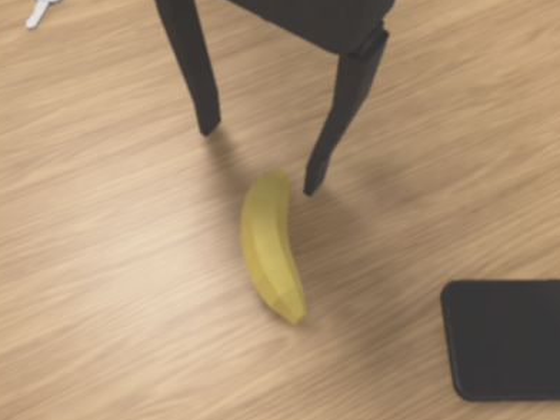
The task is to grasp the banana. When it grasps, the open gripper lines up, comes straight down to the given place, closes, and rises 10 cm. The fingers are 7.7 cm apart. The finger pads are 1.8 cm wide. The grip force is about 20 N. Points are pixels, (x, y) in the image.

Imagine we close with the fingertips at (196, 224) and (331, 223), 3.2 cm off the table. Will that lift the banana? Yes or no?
No
